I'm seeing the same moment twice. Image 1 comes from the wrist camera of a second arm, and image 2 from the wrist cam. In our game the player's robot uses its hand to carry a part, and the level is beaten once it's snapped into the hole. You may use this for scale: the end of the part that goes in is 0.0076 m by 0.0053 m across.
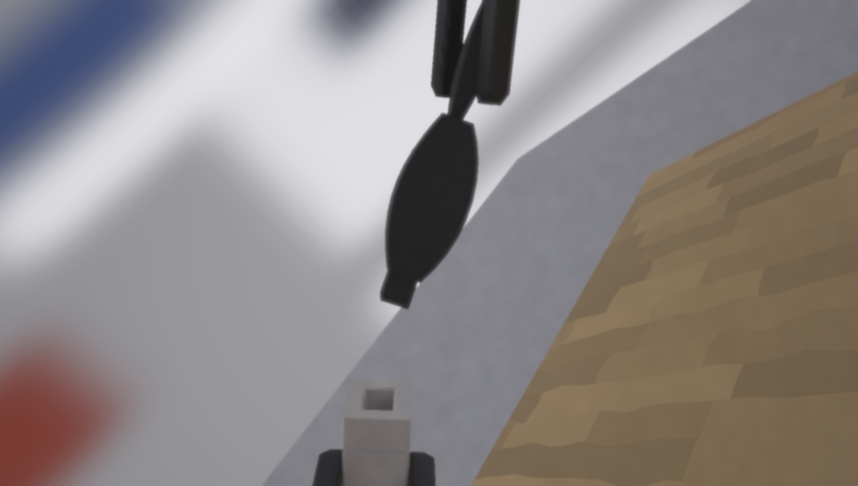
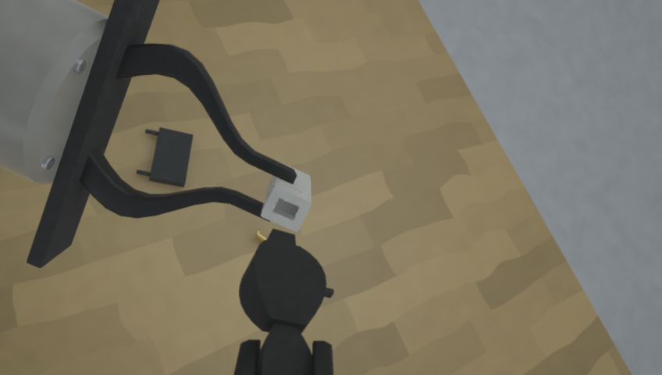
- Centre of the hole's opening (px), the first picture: (379, 398)
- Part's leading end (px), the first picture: (393, 301)
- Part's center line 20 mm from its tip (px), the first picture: (428, 196)
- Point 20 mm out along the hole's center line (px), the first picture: (381, 298)
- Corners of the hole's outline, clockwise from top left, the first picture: (365, 387), (394, 388), (392, 409), (362, 408)
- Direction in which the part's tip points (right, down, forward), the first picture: [-0.32, 0.95, 0.04]
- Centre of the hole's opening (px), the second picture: (286, 209)
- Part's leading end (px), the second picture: (280, 236)
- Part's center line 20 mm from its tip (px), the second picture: (282, 286)
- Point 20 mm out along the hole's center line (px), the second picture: (283, 231)
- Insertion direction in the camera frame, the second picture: [-0.04, -0.30, 0.95]
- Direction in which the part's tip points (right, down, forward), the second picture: [-0.10, -0.61, 0.78]
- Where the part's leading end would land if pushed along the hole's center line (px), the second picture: (283, 214)
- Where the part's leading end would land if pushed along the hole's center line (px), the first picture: (390, 398)
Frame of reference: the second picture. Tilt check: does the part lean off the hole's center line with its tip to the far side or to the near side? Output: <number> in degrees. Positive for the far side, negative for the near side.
-19.6
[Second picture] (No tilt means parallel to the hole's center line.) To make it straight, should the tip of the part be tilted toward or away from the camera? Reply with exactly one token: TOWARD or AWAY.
AWAY
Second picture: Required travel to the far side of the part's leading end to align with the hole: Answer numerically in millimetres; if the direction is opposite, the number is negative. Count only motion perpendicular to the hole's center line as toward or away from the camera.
-2
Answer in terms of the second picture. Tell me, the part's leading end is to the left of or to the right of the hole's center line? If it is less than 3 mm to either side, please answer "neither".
neither
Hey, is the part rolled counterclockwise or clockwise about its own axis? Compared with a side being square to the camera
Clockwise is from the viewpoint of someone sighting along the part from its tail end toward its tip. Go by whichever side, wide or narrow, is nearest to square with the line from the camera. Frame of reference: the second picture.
Clockwise
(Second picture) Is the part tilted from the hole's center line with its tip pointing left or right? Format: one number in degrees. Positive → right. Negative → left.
-6.3
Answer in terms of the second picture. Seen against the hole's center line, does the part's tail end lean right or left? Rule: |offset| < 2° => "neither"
Right
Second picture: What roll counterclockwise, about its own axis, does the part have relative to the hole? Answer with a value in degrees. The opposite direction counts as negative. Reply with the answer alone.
1.7
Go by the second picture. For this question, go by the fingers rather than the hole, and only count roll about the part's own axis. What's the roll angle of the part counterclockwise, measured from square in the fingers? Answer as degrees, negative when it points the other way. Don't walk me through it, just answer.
-23.1
